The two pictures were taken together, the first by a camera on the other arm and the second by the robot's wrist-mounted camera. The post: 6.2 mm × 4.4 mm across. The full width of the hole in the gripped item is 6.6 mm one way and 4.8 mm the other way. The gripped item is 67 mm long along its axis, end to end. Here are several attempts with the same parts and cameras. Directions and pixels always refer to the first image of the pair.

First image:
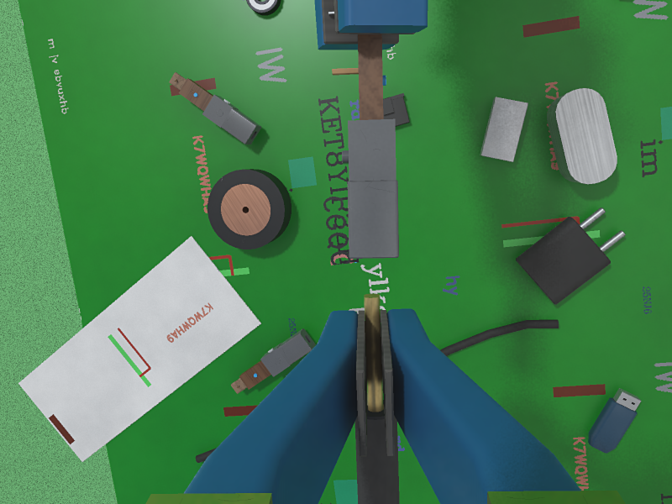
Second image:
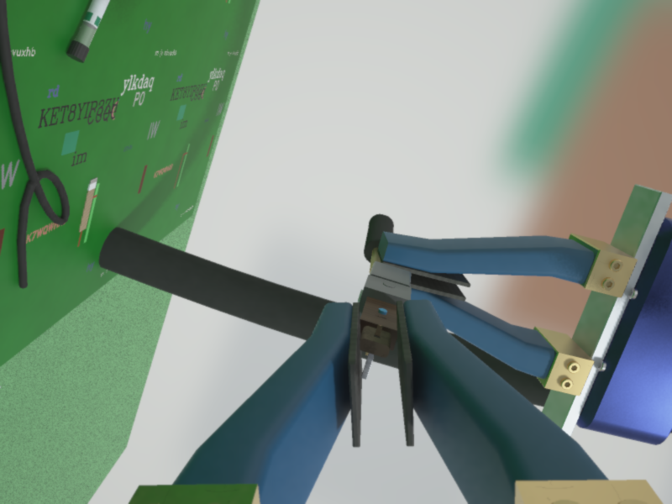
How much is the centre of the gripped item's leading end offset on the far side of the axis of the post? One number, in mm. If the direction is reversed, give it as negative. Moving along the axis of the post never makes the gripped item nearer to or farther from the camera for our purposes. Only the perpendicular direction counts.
-4.4

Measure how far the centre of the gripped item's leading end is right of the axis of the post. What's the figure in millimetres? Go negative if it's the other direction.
0.9

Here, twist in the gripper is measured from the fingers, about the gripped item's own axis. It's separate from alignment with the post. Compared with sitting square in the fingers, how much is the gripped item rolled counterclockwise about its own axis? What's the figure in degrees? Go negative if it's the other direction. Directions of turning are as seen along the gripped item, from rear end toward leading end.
-19

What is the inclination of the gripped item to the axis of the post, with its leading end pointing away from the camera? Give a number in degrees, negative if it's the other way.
-3
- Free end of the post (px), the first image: (371, 295)

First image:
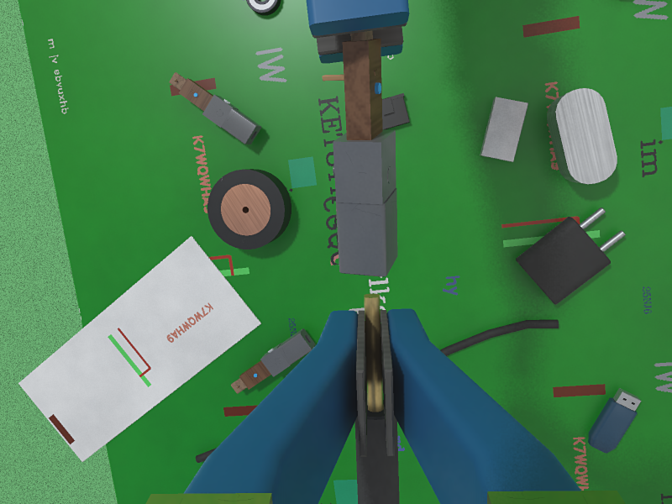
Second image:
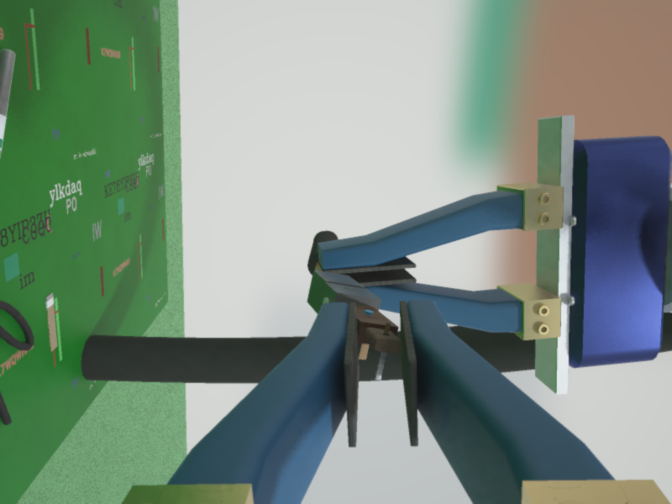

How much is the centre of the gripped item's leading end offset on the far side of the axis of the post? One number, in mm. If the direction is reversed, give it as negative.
-3.3

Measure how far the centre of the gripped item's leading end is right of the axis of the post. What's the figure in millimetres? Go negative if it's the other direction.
-0.4

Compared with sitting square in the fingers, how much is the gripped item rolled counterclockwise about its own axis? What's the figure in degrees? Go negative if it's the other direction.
-15

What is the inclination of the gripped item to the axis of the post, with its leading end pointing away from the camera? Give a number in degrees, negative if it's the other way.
15
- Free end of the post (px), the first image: (371, 295)

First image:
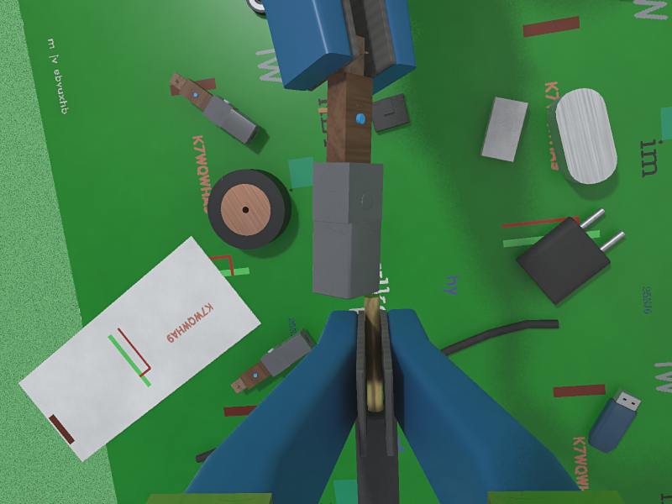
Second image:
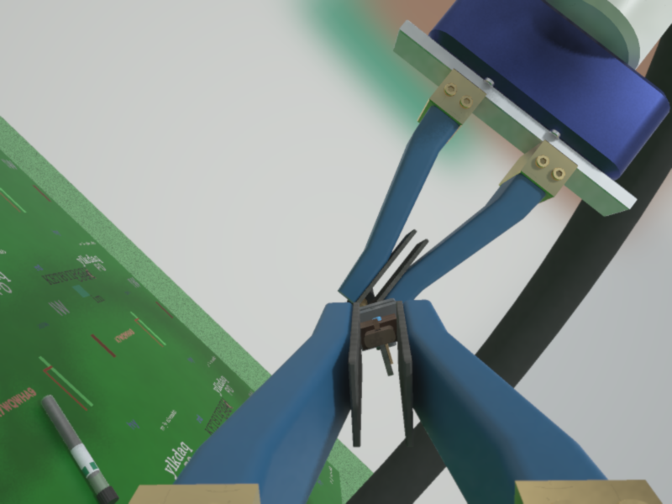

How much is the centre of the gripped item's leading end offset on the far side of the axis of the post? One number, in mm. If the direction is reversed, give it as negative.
-2.9

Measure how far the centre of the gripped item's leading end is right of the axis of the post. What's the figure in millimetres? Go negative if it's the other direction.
-7.1

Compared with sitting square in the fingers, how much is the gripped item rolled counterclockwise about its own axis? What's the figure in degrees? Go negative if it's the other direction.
14

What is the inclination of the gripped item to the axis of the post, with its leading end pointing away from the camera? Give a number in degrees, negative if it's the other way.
1
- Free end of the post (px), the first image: (371, 295)

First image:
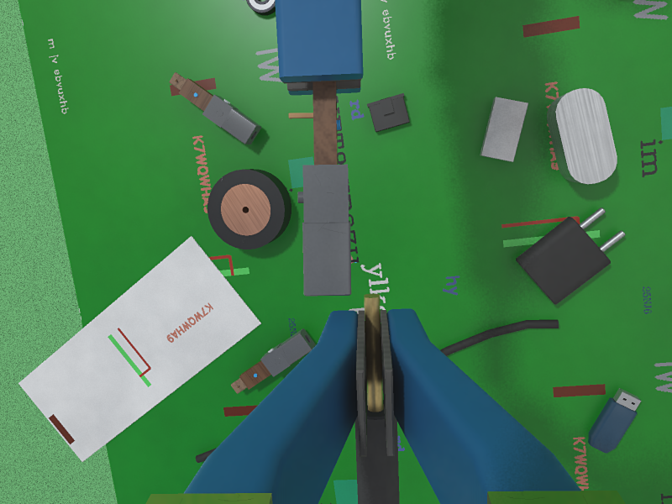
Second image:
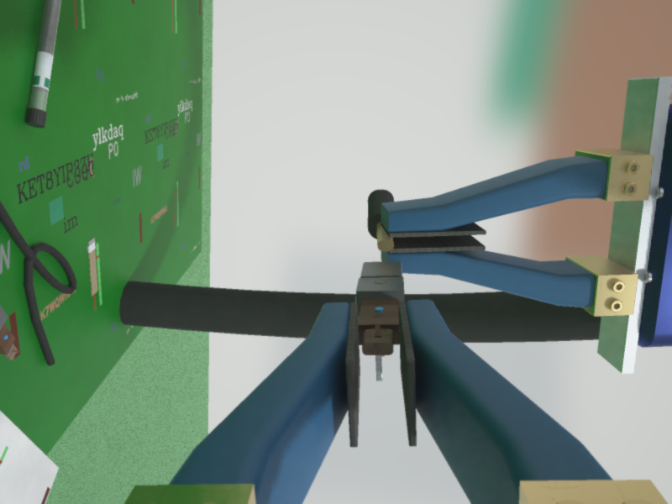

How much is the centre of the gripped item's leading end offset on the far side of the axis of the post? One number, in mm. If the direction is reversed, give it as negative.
1.5

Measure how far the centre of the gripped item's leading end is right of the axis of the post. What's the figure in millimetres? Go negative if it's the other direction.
-12.2

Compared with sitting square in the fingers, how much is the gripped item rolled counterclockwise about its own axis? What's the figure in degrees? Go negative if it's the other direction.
0

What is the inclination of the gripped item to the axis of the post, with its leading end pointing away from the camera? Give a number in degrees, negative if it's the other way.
-2
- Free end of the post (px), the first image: (371, 295)

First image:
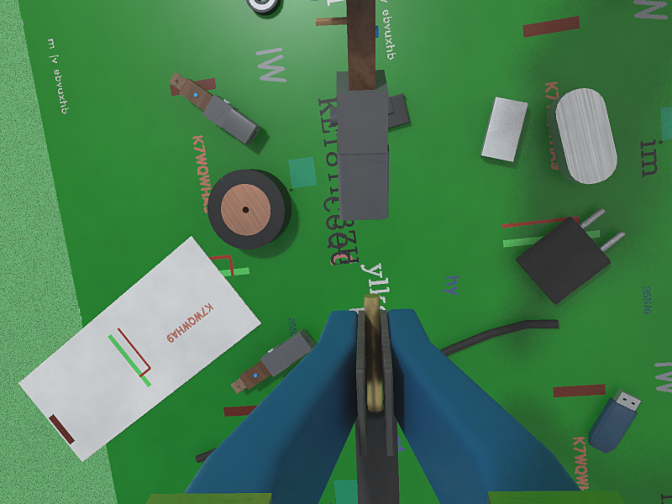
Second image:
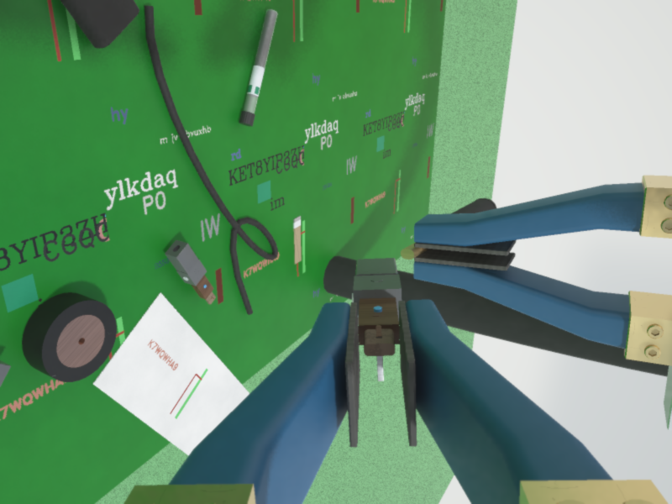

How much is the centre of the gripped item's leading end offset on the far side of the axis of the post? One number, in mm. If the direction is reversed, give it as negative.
0.9

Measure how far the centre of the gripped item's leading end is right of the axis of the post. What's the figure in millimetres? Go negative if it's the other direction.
-1.5

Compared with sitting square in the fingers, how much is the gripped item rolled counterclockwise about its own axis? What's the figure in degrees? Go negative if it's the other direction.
0

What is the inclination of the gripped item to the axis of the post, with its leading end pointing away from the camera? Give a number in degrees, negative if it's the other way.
29
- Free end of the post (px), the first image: (371, 295)

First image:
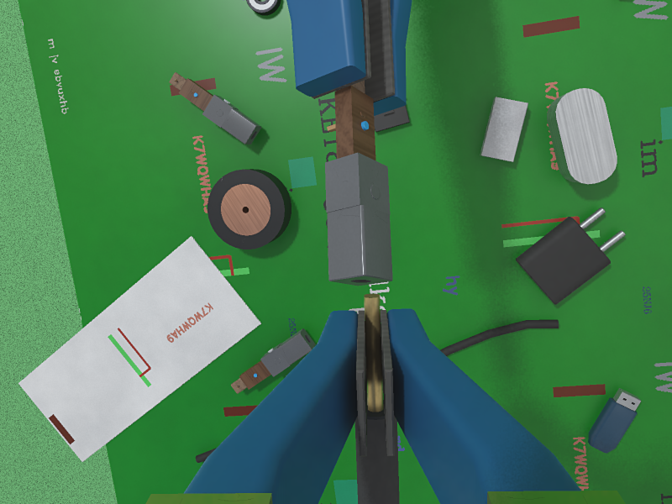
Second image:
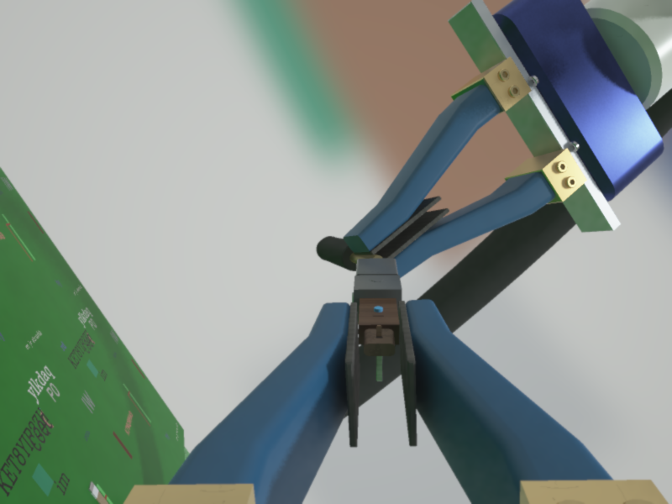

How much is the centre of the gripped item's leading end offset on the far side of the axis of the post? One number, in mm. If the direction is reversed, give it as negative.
3.3

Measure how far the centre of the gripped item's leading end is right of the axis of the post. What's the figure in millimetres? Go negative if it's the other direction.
-2.9

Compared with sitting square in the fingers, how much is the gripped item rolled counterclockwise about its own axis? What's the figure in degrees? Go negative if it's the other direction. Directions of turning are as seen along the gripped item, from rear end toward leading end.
-2

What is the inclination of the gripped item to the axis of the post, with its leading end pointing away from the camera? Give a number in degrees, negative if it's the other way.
-19
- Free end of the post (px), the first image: (371, 295)
